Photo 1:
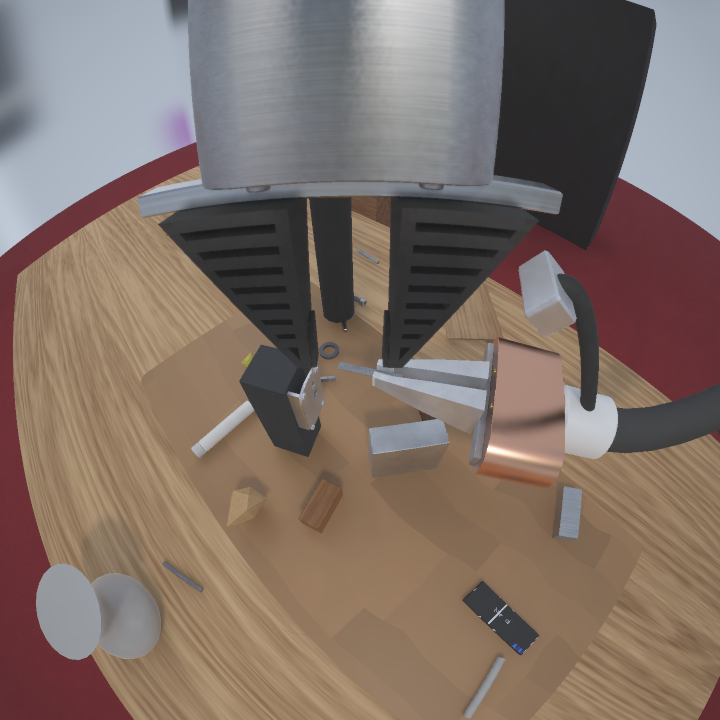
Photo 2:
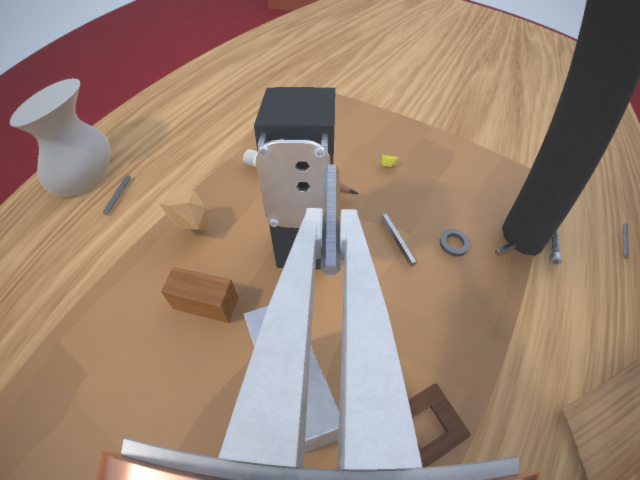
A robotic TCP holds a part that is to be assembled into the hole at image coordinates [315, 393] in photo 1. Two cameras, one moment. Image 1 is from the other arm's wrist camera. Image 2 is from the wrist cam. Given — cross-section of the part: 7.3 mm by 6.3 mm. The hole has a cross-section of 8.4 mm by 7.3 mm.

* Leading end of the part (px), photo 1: [338, 365]
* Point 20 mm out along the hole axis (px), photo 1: [335, 398]
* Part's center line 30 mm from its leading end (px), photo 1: [372, 372]
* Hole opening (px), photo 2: [303, 186]
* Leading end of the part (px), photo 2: [331, 169]
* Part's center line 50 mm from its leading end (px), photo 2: [330, 255]
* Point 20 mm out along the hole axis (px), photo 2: [300, 212]
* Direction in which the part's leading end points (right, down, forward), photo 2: [0.03, -0.78, 0.63]
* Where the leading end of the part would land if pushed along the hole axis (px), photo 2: [332, 143]
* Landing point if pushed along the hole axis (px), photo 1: [317, 360]
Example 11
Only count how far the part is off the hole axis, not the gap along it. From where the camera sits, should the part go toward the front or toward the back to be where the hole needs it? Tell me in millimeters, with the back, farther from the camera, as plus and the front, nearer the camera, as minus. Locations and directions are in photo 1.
+18.0 mm
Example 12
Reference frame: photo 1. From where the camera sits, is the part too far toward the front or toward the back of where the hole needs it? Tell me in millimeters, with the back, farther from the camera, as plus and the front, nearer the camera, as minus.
-18.0 mm
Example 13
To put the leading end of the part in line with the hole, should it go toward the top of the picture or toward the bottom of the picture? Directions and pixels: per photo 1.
Down
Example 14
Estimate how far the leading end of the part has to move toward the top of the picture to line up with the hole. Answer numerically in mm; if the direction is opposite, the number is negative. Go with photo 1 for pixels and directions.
-29.7
